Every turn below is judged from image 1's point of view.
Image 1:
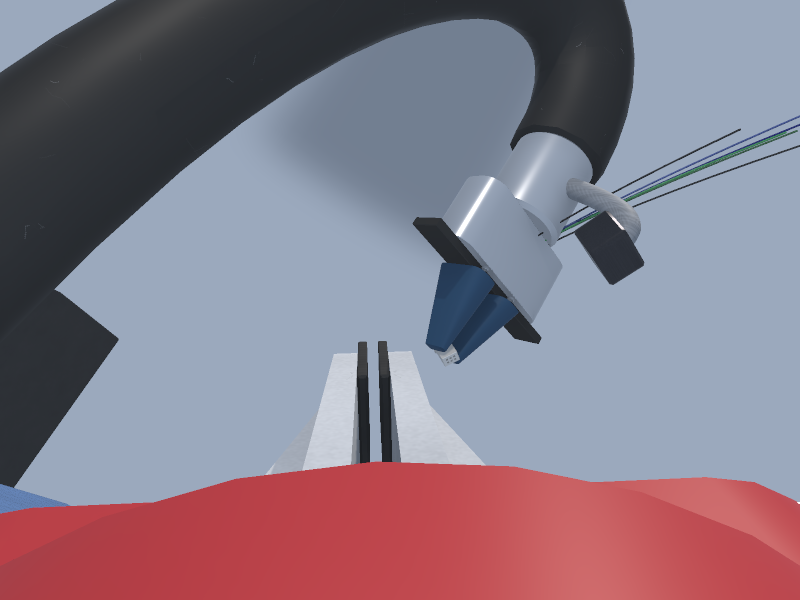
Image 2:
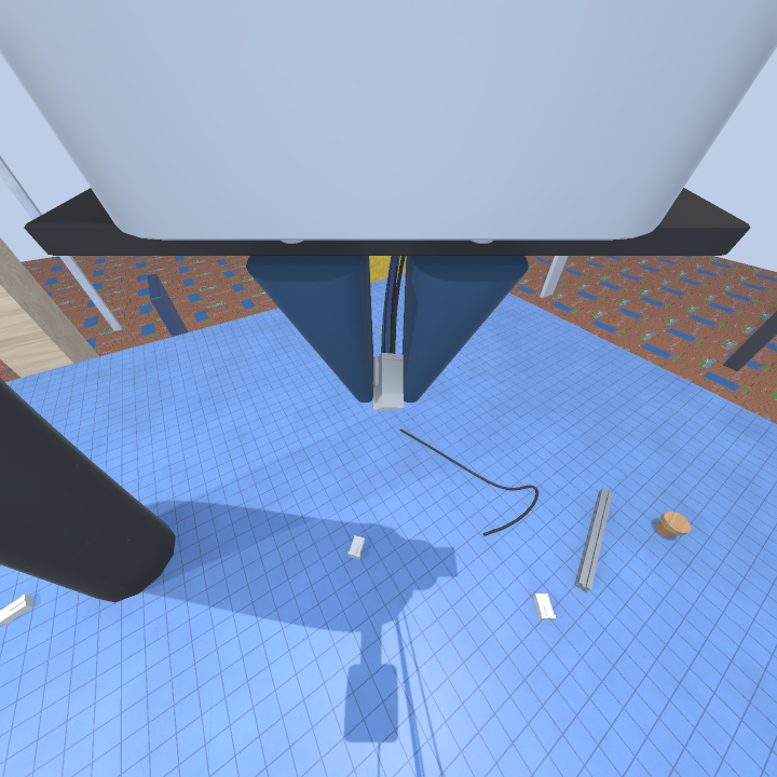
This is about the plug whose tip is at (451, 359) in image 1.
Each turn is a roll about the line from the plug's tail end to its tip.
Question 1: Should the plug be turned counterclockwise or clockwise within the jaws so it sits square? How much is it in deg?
18° counterclockwise
